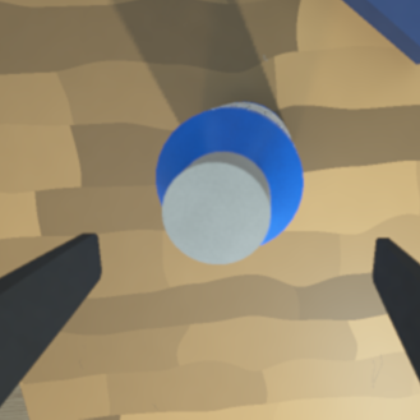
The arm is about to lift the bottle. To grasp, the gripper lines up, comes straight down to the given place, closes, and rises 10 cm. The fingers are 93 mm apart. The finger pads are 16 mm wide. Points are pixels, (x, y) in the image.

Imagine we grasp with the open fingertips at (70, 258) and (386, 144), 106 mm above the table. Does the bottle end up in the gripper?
Yes
